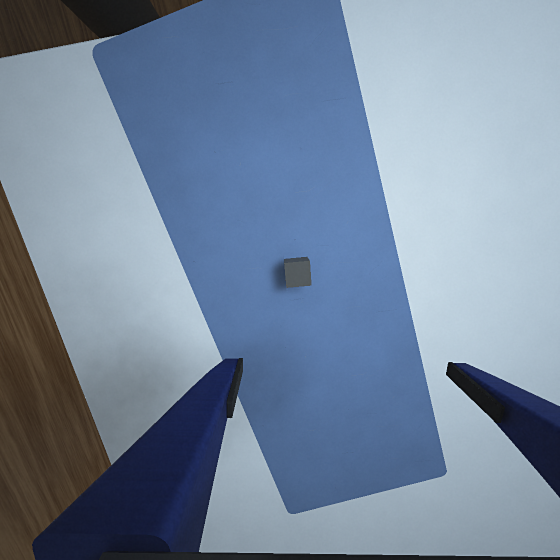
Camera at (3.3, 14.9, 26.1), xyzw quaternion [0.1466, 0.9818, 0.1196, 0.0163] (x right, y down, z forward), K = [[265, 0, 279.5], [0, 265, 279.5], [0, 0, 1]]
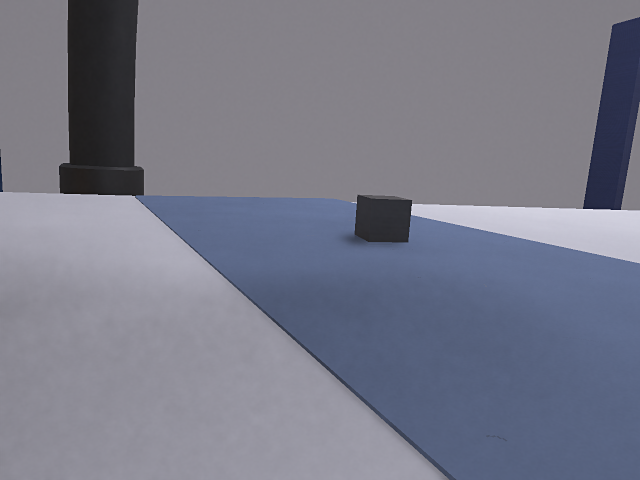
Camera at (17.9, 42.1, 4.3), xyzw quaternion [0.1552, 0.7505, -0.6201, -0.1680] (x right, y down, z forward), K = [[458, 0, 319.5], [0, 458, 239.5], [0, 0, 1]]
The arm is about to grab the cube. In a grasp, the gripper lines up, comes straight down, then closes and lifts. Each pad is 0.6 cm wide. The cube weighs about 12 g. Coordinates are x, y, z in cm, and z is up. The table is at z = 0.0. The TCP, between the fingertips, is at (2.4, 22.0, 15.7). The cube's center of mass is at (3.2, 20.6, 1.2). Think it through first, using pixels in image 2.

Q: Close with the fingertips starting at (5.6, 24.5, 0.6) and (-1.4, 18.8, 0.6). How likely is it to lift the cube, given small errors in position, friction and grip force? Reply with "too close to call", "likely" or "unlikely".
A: Open fingertips: (383, 241) and (424, 222)
Their height above the table: 0.6 cm
Way in: clear.
The fingers overlap it by 1.7 cm from their tips.
They only catch its edge, so the first finger pushes it aside.
Answer: unlikely
